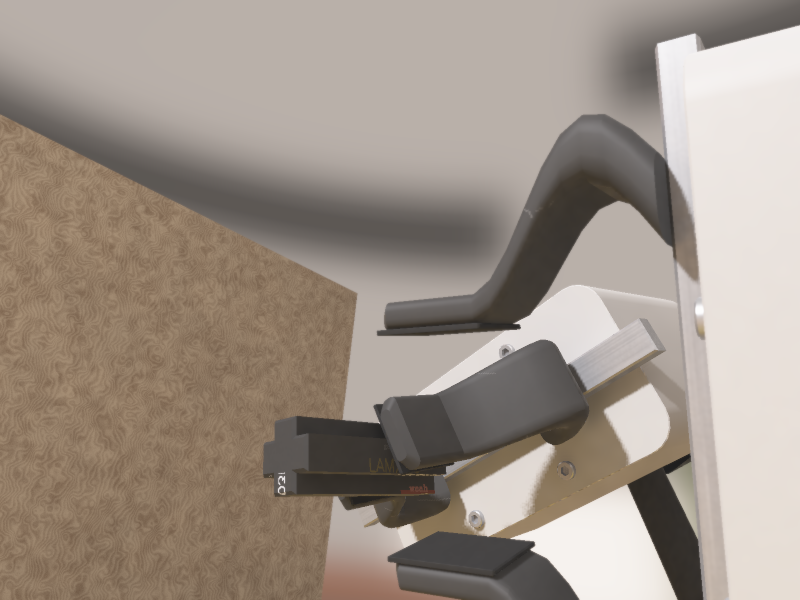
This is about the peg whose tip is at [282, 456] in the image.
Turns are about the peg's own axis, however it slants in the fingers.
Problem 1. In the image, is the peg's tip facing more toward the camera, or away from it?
Toward

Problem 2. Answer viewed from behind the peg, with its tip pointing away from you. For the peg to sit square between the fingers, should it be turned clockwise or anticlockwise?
Clockwise
